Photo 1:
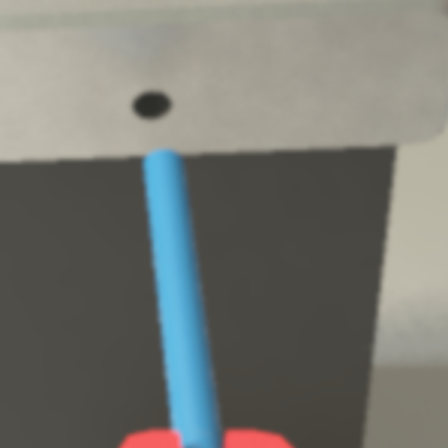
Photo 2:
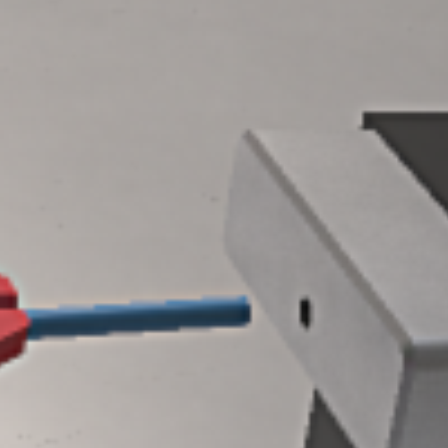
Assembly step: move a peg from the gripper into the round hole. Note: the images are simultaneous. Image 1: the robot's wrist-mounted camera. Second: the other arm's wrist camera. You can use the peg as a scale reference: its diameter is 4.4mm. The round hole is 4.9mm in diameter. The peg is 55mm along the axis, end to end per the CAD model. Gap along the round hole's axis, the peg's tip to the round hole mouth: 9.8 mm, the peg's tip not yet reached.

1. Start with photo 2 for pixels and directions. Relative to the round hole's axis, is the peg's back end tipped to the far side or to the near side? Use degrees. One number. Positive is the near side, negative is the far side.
-1.6
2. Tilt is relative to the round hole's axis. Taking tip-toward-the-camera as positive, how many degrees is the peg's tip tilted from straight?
1.6 degrees
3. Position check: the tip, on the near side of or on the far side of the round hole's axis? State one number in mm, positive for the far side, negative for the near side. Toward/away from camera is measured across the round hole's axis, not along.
-1
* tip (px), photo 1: (163, 162)
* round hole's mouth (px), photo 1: (151, 105)
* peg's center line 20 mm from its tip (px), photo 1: (183, 318)
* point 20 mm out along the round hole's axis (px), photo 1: (170, 240)
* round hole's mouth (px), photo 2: (305, 312)
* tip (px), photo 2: (246, 311)
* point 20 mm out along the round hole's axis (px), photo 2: (179, 316)
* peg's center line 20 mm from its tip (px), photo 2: (116, 319)
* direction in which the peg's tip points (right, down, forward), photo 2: [0.95, -0.07, 0.30]
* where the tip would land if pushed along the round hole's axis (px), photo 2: (307, 309)
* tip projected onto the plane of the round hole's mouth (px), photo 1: (155, 100)
